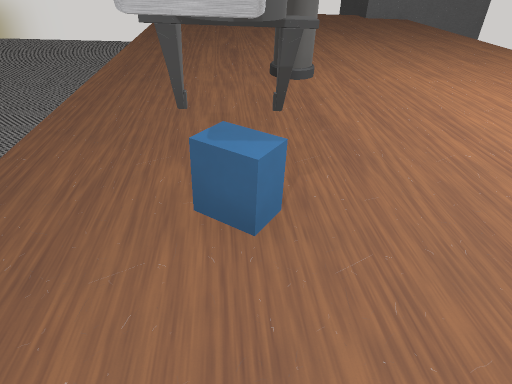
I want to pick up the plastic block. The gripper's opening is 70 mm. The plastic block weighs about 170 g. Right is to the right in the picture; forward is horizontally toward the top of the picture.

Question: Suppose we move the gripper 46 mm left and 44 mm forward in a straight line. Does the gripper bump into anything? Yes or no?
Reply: No
